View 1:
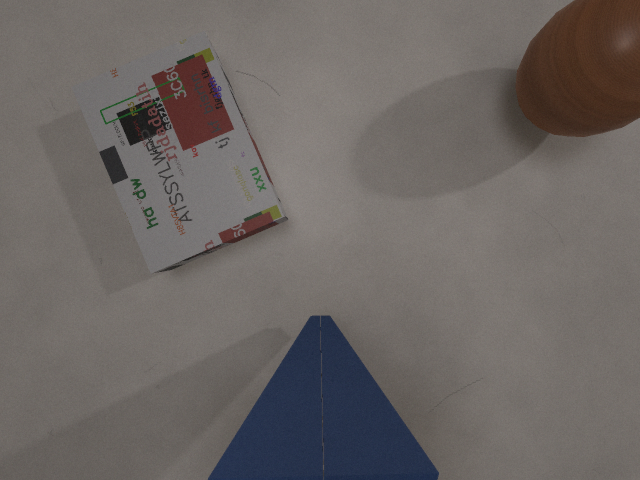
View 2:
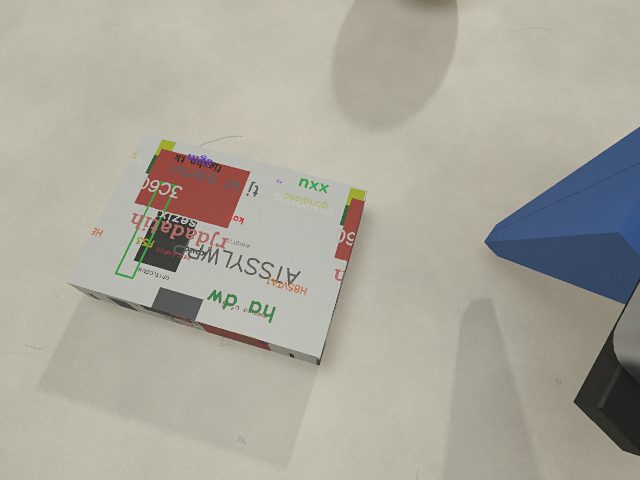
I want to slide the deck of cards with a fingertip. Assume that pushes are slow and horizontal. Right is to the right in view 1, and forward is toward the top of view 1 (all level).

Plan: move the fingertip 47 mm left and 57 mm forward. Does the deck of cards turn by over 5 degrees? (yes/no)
no
